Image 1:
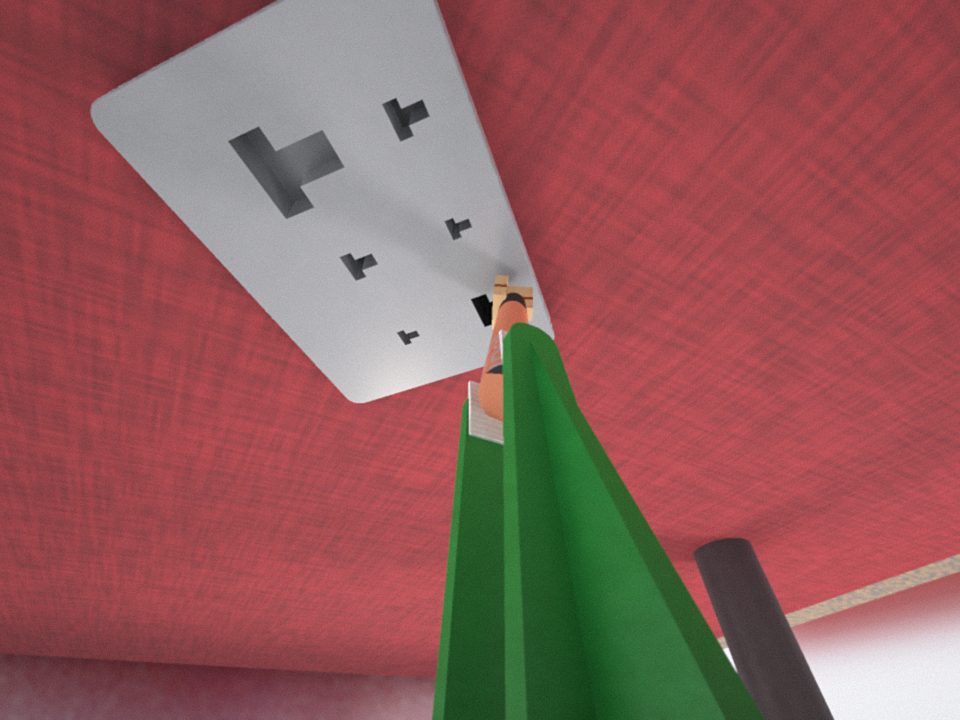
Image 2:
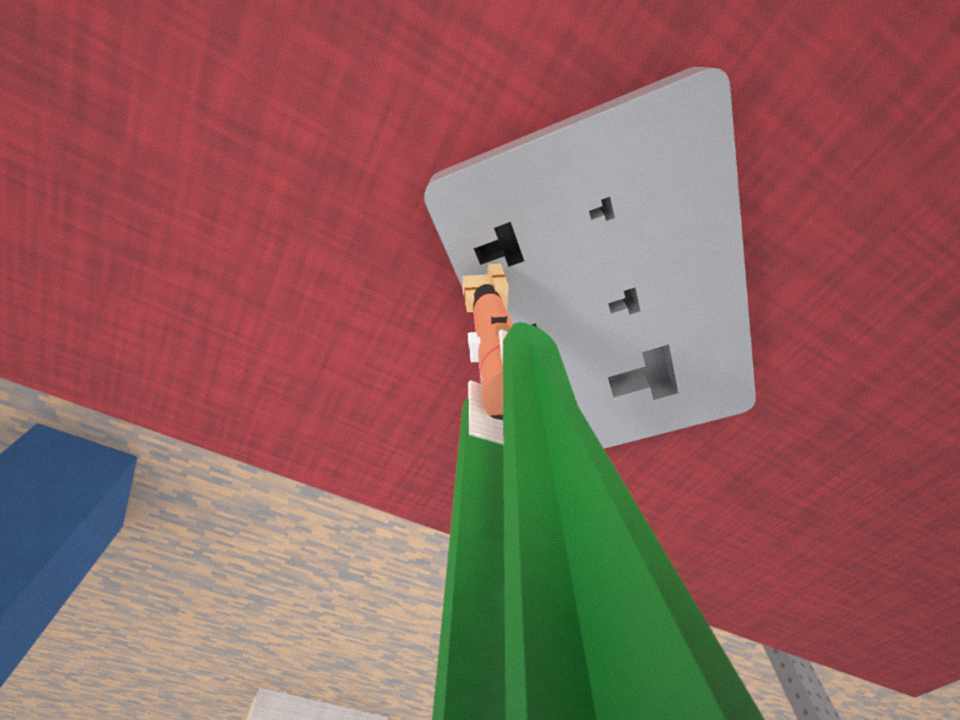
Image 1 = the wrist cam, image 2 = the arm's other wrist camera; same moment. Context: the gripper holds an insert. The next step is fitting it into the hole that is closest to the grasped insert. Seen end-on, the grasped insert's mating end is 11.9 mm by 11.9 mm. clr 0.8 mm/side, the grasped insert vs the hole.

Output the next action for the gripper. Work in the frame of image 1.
Tilt the insert's rear end 7 degrees right and 10 degrees to the far side, pivoting on its leading end. Roll it 22 degrees counterclockwise, as seen from its rear end. Shift the insert 6 mm left and 8 mm to the far side. Then slide it straight in.
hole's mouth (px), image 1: (496, 307)
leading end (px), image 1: (513, 291)
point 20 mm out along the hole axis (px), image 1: (501, 347)
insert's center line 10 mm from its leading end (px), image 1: (512, 307)
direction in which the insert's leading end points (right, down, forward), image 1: [0.10, -0.59, 0.80]
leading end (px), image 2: (480, 280)
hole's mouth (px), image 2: (497, 249)
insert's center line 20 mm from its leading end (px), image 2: (491, 318)
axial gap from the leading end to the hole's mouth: 3 mm
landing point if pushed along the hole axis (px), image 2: (480, 276)
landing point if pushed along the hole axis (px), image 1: (512, 285)

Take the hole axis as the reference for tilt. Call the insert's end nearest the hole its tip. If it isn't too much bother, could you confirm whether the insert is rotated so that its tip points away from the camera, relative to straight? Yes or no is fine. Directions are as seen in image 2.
No

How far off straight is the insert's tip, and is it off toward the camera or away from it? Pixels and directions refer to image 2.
9°, toward the camera
